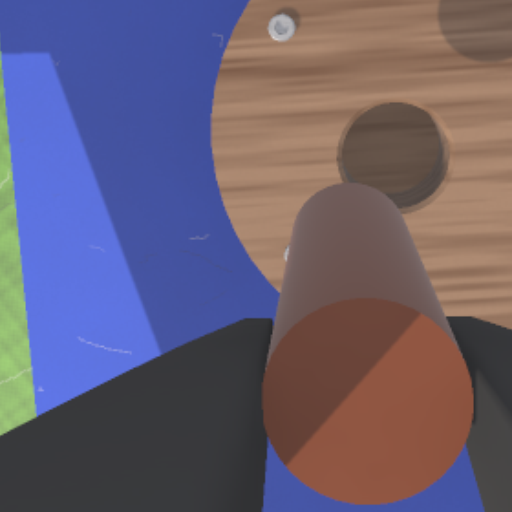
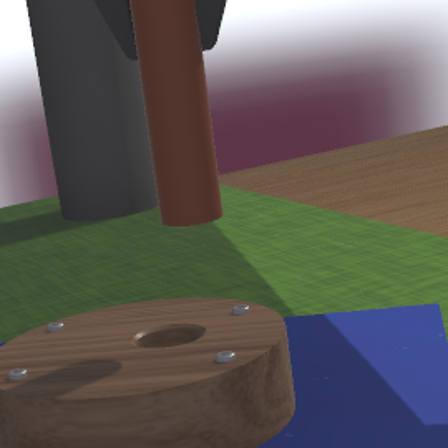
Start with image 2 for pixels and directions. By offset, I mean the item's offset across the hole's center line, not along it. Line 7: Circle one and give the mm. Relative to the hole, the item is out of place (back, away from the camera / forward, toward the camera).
Back, away from the camera, 6 mm

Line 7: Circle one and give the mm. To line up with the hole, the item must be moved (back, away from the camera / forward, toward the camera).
Forward, toward the camera, 6 mm

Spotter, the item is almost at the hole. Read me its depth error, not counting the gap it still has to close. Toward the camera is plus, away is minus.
-6 mm

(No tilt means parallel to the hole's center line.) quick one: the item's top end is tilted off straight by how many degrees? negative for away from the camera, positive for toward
+2°

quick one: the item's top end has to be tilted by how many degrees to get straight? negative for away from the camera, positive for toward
-2°

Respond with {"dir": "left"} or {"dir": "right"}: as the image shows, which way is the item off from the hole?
{"dir": "right"}

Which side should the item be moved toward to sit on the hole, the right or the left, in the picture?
left
